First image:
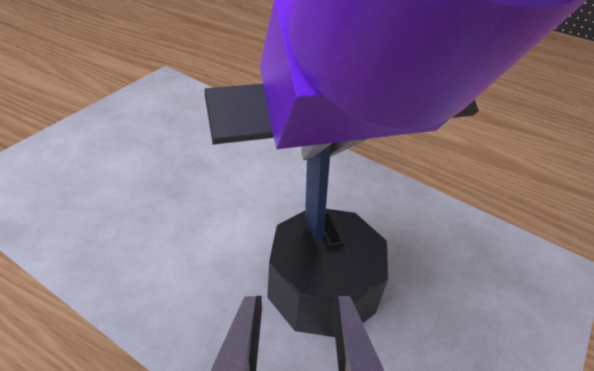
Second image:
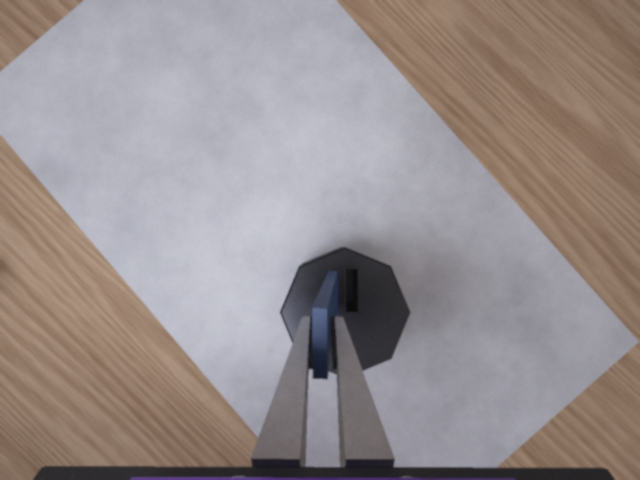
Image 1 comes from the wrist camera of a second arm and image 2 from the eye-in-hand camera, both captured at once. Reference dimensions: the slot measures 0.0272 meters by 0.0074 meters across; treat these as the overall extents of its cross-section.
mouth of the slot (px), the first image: [329, 227]
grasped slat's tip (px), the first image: [313, 227]
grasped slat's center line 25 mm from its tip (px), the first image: [315, 204]
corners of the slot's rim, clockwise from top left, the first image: [318, 214], [328, 212], [341, 241], [330, 243]
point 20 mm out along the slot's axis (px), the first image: [333, 207]
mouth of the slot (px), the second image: [351, 290]
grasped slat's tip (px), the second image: [333, 290]
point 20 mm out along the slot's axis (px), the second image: [355, 295]
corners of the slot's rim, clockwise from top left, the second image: [346, 268], [357, 268], [357, 312], [346, 312]
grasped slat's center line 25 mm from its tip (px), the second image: [331, 300]
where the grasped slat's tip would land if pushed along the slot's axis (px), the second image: [333, 290]
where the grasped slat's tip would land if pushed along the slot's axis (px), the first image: [313, 230]
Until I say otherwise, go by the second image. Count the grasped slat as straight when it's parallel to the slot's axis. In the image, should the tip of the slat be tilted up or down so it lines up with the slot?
down
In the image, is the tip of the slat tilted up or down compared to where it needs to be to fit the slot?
up
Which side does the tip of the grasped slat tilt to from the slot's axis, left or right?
right
